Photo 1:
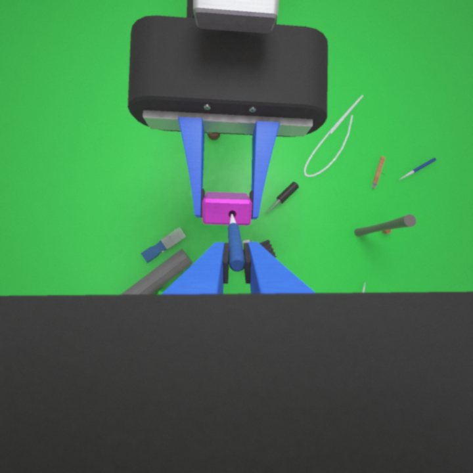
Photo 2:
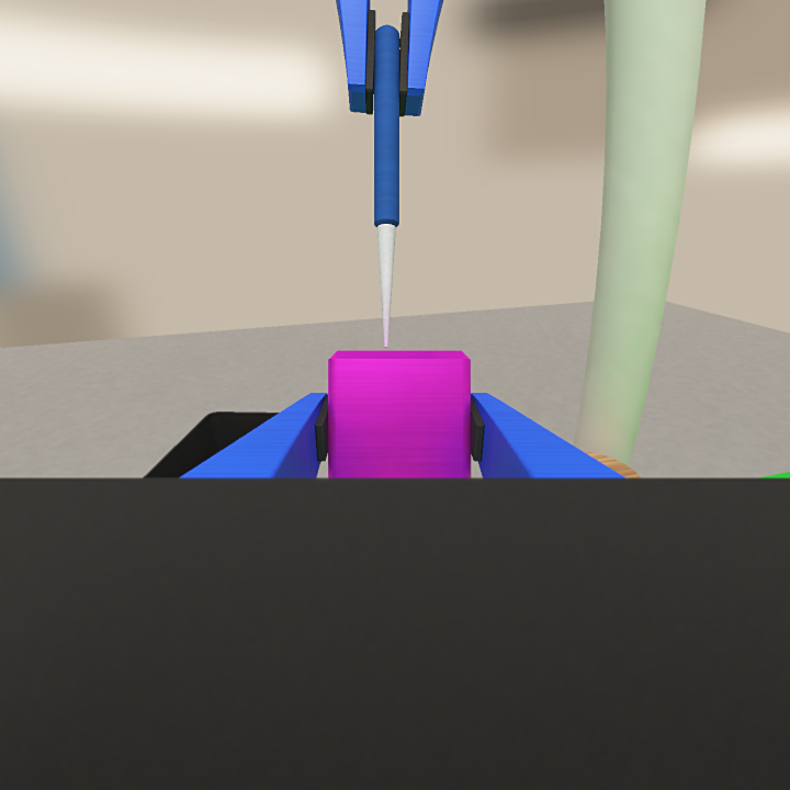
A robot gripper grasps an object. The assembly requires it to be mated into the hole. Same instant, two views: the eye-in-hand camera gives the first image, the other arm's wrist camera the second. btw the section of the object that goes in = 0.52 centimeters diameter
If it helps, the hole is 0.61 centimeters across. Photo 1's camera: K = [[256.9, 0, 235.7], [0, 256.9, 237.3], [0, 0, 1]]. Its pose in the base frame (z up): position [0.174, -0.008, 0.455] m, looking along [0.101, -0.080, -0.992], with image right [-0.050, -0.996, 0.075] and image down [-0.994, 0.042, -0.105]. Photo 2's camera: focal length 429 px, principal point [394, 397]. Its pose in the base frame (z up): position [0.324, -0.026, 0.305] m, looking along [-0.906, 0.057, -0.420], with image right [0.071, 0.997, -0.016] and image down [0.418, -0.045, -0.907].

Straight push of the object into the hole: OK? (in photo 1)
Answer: Yes. It's lined up and straight, so slide it straight in.
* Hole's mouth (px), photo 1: [232, 214]
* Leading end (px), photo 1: [231, 214]
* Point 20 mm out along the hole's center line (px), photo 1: [233, 221]
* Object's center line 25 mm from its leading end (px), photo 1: [233, 224]
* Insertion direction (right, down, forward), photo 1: [-0.04, -0.33, 0.94]
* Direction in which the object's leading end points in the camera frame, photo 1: [-0.04, -0.33, 0.94]
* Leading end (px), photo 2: [386, 347]
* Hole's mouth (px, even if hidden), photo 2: [385, 354]
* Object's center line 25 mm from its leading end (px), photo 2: [386, 257]
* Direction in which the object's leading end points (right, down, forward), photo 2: [0.00, 1.00, 0.00]
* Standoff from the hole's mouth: 2.0 mm
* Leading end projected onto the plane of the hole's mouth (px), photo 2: [386, 354]
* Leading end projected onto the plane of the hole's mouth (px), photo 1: [231, 214]
